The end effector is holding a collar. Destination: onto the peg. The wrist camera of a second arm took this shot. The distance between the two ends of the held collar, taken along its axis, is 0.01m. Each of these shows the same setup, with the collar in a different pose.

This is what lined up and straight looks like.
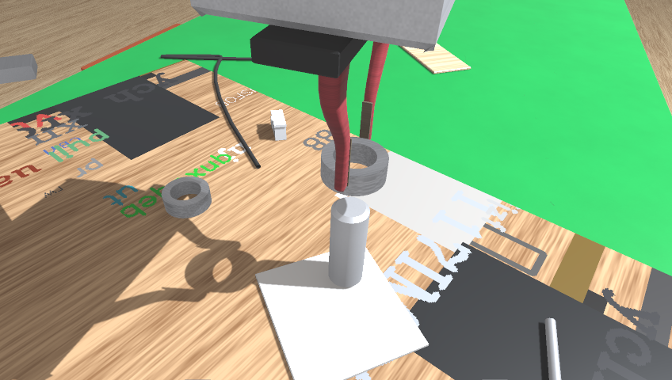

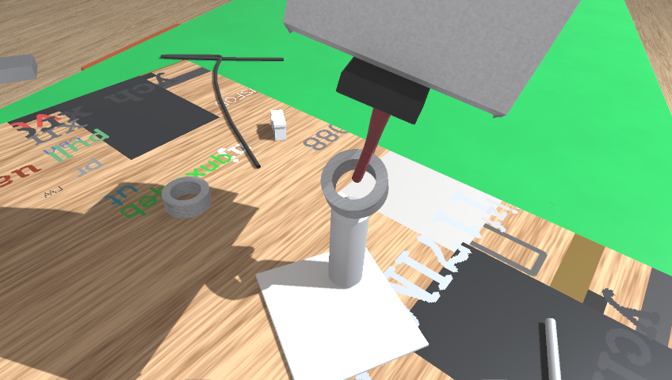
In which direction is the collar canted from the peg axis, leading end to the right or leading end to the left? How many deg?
7° right

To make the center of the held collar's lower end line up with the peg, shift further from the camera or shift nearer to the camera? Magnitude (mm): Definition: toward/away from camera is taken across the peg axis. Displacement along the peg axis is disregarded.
0.4 mm further

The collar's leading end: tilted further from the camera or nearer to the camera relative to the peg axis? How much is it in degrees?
29° further

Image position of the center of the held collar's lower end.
(356, 188)

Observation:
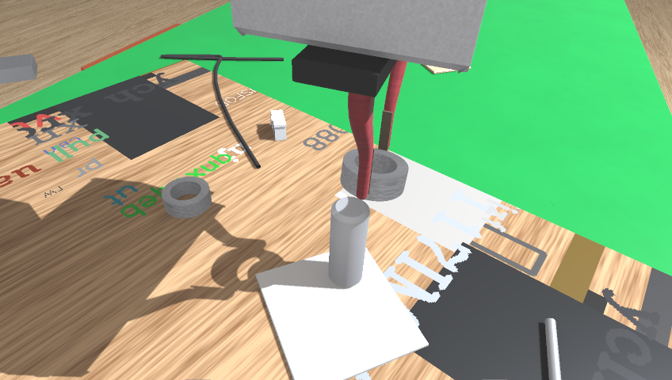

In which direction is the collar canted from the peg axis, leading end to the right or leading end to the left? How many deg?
3° left

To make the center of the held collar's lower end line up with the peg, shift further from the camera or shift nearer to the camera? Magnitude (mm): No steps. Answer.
1.8 mm nearer

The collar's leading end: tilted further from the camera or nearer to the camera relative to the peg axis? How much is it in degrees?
8° nearer

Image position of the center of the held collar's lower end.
(372, 183)

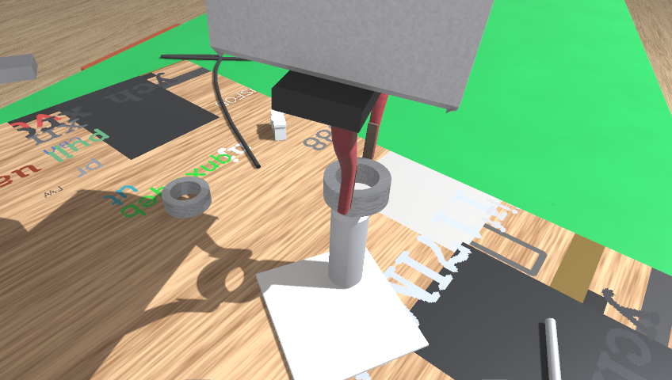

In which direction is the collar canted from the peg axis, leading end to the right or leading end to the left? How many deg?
1° right

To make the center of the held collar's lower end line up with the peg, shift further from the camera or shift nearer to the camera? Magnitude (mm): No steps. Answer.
5.2 mm further

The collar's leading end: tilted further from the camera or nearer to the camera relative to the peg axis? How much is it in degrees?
1° nearer

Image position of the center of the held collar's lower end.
(356, 195)

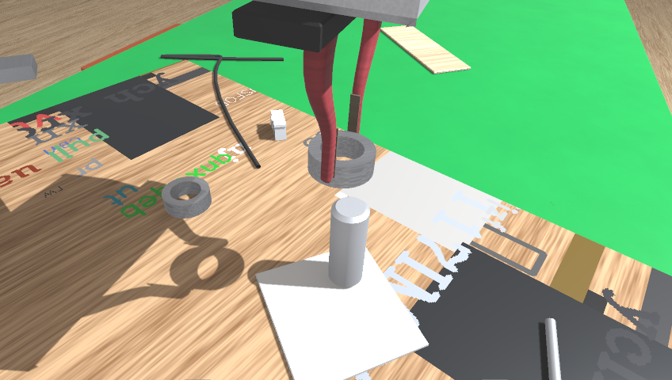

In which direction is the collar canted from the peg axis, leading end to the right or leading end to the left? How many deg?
1° left

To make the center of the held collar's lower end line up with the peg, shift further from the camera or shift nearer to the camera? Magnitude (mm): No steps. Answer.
0.9 mm nearer

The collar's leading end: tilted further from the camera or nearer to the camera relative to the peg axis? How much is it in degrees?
2° nearer

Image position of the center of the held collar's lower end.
(340, 168)
